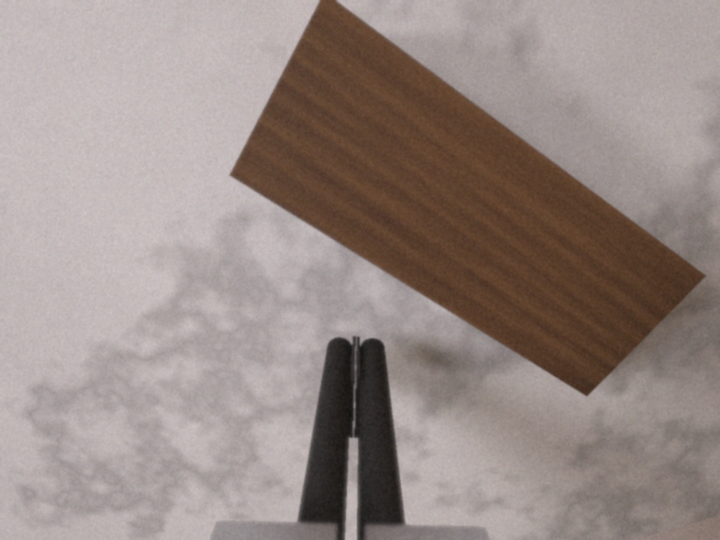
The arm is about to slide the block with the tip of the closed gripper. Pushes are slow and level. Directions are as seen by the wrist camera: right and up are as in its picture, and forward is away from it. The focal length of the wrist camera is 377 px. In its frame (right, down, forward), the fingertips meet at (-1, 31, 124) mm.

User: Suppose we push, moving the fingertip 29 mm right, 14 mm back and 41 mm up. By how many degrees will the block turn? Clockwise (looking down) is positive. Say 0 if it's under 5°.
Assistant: 0
